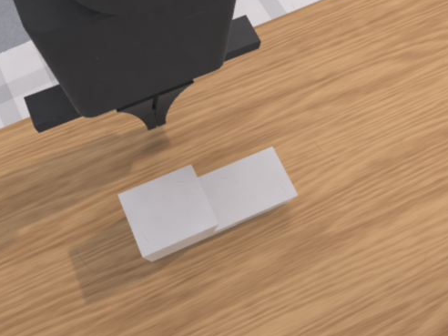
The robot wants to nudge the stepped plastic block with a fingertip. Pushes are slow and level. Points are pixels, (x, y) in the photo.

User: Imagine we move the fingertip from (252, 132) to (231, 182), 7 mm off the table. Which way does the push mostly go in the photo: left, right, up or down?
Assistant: down

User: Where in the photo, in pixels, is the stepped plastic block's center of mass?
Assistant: (195, 208)

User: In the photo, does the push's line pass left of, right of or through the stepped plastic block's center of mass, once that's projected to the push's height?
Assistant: Right of it

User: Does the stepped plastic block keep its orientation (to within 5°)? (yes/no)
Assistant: no
